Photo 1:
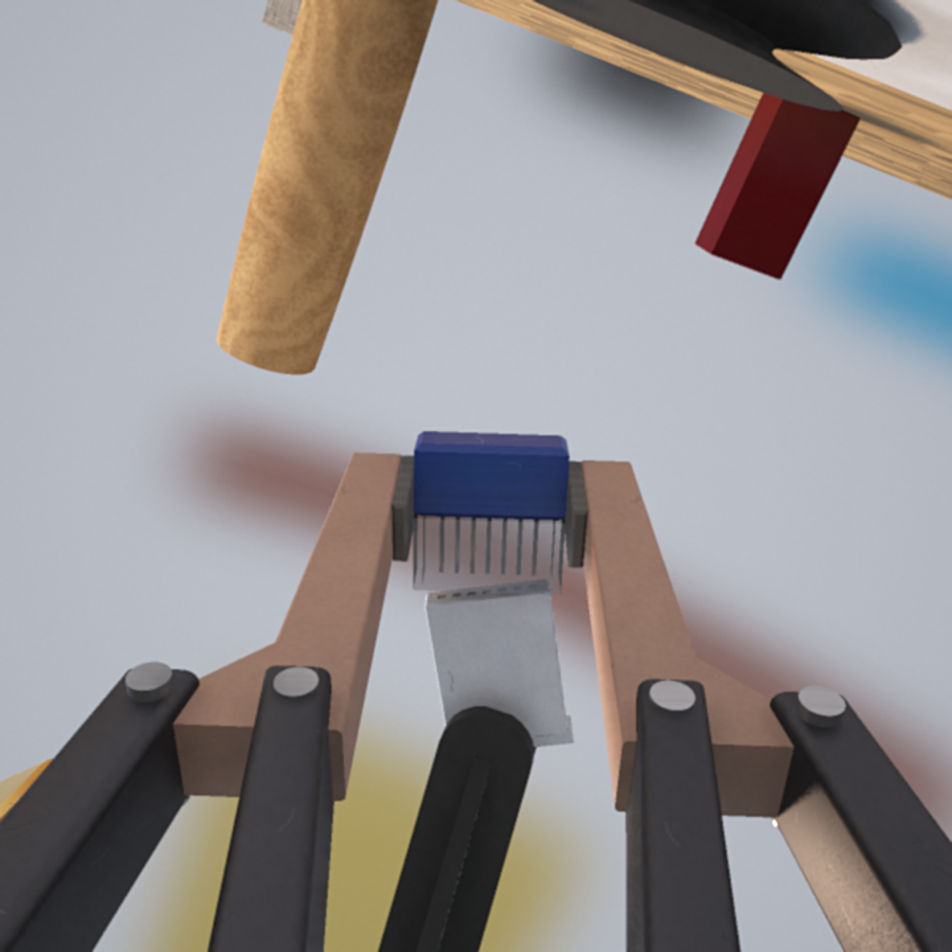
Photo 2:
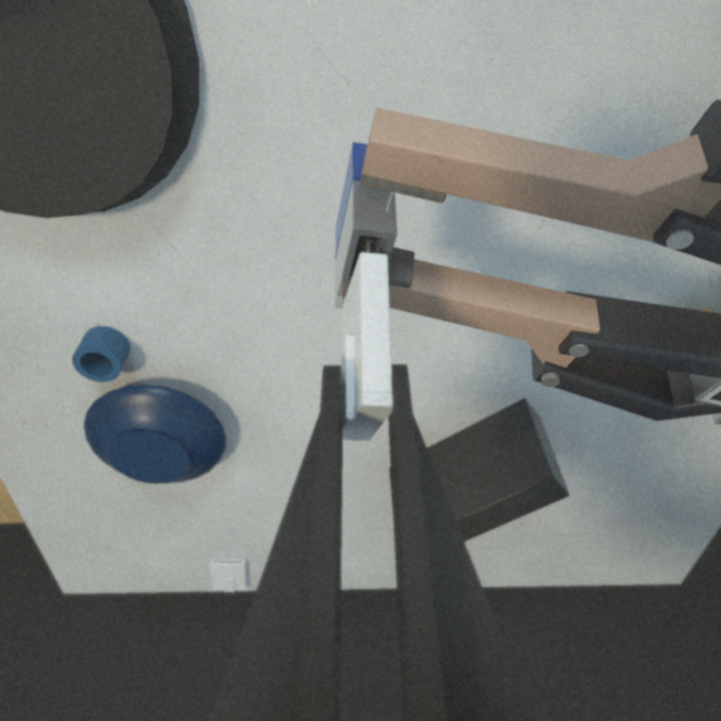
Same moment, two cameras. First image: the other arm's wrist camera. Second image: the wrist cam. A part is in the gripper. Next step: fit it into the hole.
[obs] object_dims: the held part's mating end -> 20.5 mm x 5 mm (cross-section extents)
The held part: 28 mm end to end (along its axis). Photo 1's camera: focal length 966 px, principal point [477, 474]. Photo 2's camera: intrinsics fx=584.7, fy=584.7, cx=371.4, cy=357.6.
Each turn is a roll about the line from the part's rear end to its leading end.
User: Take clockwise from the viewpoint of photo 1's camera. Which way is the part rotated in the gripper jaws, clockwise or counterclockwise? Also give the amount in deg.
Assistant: 11 degrees counterclockwise
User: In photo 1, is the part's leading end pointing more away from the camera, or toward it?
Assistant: Toward
